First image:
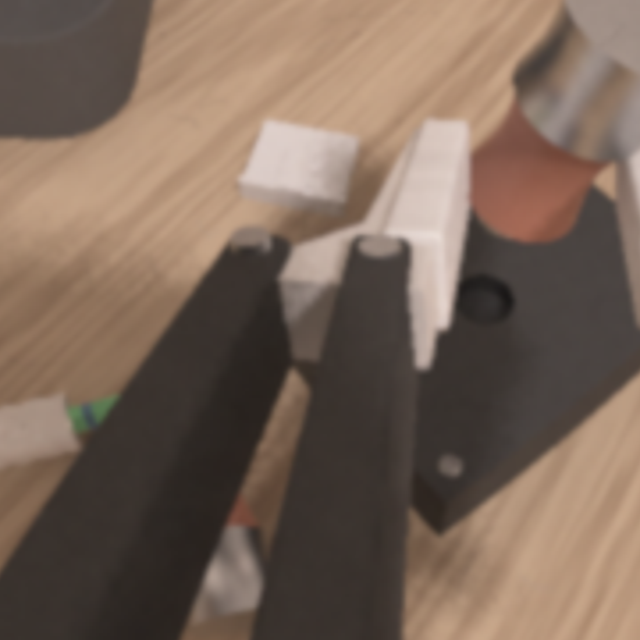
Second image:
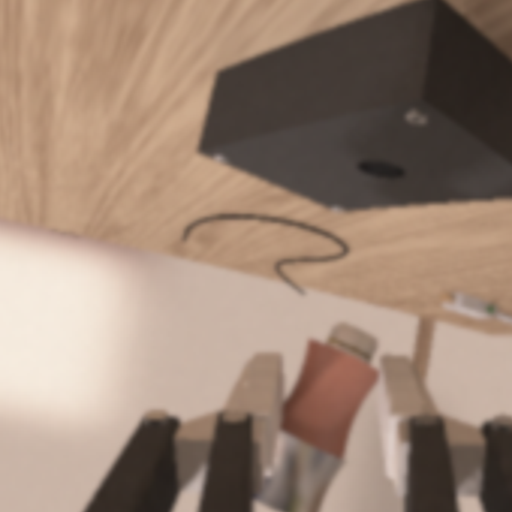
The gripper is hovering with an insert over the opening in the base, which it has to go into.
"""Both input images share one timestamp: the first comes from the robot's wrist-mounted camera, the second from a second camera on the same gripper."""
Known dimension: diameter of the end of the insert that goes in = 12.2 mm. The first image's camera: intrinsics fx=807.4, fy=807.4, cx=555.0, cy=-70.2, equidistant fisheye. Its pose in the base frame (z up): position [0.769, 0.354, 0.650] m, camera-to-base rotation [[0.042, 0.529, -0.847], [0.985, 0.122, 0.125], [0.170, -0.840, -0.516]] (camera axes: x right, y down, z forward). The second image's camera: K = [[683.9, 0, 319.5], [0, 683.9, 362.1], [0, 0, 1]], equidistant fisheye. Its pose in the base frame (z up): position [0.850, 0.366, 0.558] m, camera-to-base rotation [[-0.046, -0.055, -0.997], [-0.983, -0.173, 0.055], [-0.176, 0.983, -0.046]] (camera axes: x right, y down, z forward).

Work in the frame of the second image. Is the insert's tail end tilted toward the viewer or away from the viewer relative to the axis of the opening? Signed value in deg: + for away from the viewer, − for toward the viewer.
-1.5

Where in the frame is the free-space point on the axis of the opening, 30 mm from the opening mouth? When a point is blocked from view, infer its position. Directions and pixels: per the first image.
(501, 218)

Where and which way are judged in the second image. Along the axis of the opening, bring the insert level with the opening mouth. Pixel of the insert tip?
(387, 157)

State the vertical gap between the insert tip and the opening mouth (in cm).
4.57 cm

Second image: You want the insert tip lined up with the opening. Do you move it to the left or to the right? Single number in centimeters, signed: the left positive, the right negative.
0.12

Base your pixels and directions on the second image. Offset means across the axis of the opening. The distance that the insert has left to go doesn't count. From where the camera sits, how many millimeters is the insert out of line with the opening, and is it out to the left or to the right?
1.2 mm, to the right

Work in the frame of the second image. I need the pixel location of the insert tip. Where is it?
(358, 331)

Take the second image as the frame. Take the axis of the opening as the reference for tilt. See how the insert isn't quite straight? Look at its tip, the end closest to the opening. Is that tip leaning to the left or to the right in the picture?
Right

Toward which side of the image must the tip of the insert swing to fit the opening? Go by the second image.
Left

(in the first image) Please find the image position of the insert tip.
(504, 212)

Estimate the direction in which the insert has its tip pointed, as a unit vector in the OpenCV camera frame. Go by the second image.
[0.43, -0.90, 0.06]

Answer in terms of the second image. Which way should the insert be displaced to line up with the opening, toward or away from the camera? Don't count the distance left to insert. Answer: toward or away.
away

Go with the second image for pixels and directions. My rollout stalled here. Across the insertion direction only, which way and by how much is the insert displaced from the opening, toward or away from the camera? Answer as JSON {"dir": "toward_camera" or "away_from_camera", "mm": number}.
{"dir": "toward_camera", "mm": 10.7}

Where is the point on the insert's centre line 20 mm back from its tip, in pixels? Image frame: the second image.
(323, 405)

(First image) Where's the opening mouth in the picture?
(484, 299)

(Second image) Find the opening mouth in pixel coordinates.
(381, 169)

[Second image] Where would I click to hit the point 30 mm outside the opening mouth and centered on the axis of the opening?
(363, 275)

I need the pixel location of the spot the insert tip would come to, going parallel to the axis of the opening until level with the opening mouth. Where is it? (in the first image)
(477, 340)

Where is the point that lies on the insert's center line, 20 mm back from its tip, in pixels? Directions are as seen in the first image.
(555, 141)

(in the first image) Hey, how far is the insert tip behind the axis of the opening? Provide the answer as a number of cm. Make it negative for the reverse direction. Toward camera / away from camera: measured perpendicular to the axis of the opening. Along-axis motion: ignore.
-1.08

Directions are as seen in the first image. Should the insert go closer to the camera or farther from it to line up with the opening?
Farther
